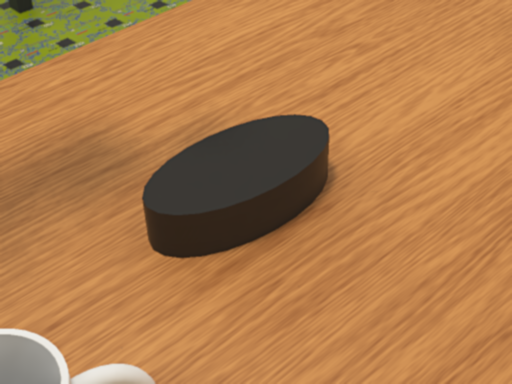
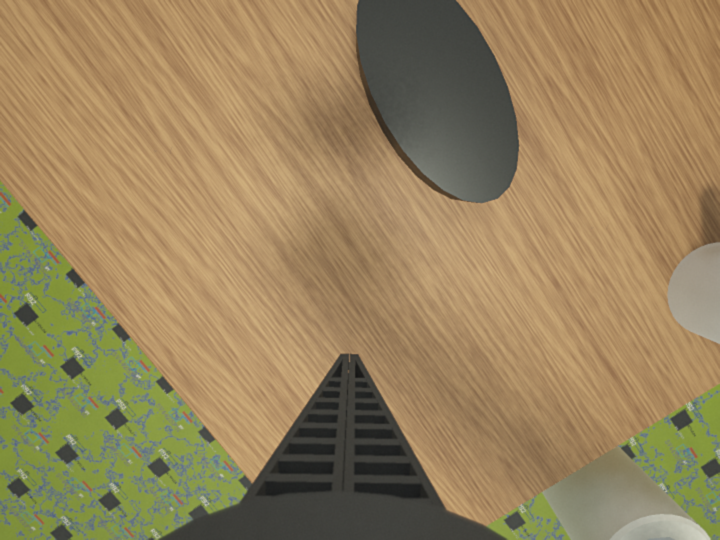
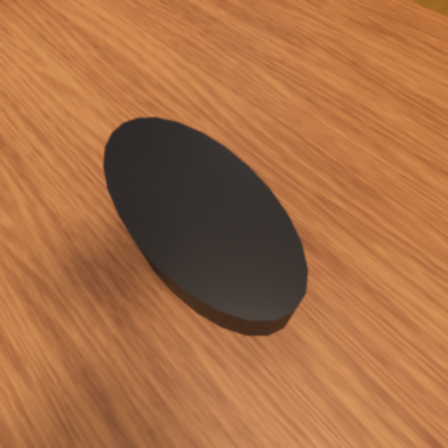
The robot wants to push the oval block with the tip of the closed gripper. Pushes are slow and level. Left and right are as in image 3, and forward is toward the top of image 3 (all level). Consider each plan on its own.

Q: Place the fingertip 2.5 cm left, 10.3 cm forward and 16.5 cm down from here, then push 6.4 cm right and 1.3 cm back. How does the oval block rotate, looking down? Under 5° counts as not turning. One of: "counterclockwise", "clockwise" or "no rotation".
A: counterclockwise

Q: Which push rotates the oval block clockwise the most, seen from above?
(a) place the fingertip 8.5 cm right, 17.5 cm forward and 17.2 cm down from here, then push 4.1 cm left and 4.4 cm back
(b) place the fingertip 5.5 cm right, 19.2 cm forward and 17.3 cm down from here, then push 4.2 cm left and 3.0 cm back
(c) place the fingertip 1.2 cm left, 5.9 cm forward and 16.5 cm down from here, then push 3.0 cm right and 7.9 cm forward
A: (c)

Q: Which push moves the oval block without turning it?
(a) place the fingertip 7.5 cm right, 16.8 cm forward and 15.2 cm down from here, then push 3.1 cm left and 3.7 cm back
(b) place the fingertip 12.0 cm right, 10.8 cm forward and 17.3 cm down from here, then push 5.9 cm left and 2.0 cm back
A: (a)

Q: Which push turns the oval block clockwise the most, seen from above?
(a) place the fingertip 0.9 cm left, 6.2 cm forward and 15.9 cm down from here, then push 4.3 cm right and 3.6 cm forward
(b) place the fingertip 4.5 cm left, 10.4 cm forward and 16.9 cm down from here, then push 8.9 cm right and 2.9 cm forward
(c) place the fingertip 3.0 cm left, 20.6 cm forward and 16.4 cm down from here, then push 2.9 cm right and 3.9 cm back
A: (b)

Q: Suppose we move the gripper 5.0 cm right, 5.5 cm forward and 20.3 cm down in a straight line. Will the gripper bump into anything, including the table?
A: Yes

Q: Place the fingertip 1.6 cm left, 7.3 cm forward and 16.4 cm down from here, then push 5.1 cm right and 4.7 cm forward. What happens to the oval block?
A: It slides along with almost no turn.
